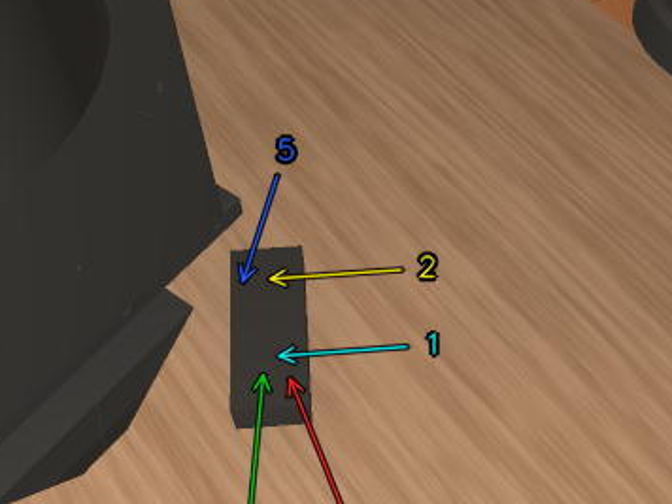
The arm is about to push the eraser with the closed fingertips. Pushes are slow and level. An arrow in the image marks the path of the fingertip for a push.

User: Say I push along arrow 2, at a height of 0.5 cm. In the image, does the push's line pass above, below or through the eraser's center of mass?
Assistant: Above it

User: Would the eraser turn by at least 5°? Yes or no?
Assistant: Yes
